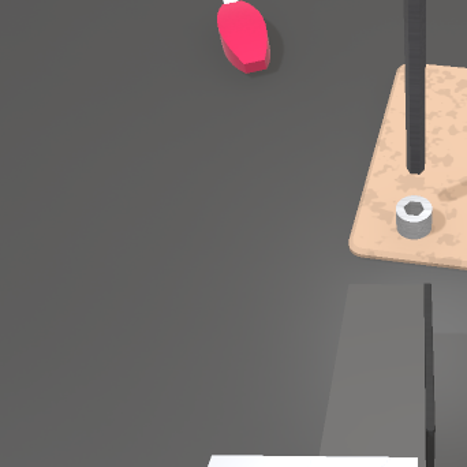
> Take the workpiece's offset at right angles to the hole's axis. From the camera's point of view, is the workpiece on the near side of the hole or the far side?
The far side.
